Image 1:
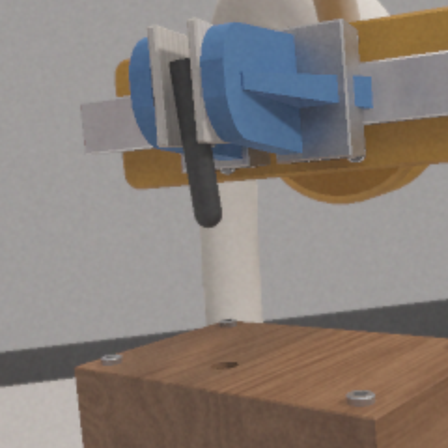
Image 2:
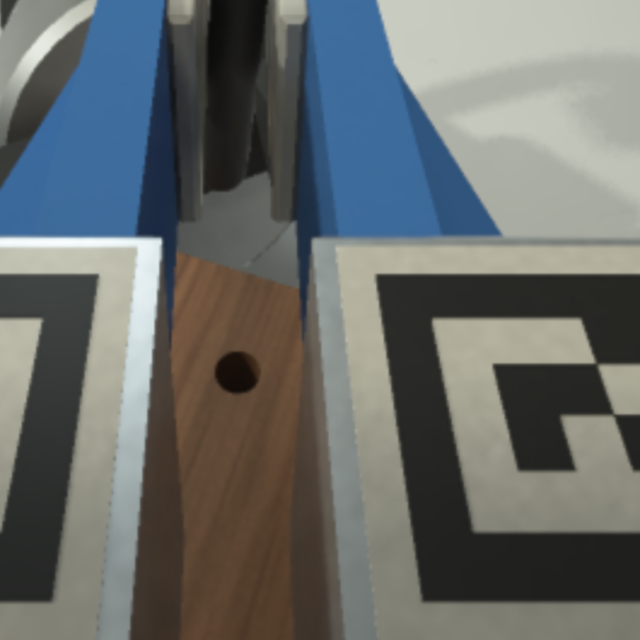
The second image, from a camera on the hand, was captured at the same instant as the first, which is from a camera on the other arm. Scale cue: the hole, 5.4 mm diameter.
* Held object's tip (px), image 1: (210, 227)
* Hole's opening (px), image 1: (224, 365)
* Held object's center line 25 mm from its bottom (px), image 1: (187, 88)
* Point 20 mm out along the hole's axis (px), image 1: (215, 261)
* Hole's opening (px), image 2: (237, 372)
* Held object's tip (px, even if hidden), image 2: (220, 183)
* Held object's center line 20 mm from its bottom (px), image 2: (235, 33)
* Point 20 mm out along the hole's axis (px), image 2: (237, 265)
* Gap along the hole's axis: 26.8 mm
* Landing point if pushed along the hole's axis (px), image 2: (222, 333)
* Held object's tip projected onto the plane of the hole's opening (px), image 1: (223, 372)
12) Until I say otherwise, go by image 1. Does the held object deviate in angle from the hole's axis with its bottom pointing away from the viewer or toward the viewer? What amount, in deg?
Toward, 1°
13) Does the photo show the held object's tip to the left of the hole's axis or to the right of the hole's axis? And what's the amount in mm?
Left, 0.3 mm
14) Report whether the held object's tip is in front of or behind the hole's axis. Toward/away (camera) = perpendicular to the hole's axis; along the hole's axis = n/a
In front
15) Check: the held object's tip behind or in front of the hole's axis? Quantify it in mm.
In front, 5.4 mm
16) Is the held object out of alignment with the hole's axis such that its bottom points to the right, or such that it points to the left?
Right
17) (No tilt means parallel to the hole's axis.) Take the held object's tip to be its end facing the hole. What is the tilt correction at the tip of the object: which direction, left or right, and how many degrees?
Left, 4°
